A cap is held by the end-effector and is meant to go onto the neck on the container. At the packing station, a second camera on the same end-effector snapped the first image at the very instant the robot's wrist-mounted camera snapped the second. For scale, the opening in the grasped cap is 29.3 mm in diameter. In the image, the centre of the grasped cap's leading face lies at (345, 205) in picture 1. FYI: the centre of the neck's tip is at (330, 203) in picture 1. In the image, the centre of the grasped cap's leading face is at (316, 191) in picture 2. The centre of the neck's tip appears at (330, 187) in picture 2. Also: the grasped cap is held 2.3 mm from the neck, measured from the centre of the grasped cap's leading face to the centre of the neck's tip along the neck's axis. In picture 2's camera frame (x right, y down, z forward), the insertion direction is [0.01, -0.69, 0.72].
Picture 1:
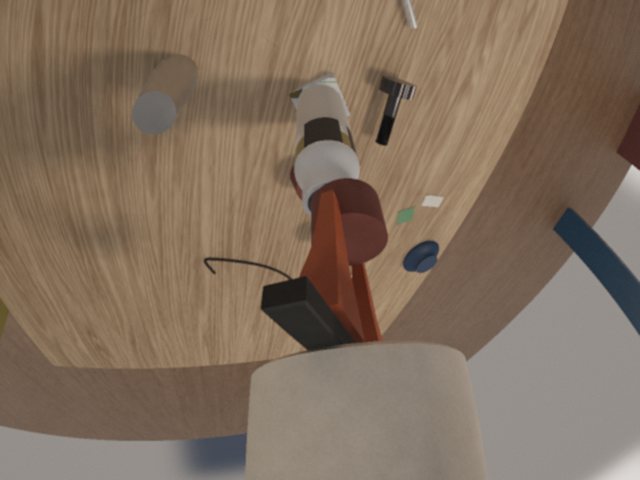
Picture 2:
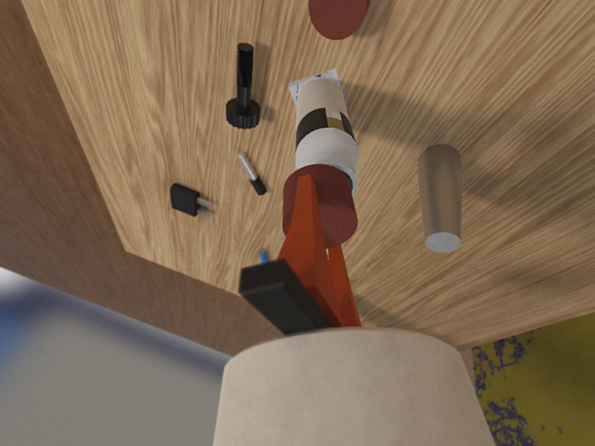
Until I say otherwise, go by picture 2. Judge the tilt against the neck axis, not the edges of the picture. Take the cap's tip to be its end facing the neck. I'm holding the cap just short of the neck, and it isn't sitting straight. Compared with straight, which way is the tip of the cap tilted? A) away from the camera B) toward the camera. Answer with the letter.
B
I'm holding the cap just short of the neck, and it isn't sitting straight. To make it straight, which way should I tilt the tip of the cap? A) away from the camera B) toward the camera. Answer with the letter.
A
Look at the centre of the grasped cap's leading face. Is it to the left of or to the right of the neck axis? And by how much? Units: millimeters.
Left, 7.0 mm
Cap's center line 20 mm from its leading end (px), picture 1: (349, 235)
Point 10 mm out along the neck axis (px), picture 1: (331, 218)
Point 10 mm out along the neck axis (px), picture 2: (332, 200)
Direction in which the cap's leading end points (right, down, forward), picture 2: [-0.02, -0.73, 0.68]
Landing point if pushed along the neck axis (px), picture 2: (316, 188)
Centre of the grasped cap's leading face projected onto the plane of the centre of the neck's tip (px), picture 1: (344, 202)
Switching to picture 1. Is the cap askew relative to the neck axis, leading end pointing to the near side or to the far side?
Far side
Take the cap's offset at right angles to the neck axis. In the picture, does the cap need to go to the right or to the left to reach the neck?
It needs to go to the left.
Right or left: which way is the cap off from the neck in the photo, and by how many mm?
Right, 7.0 mm
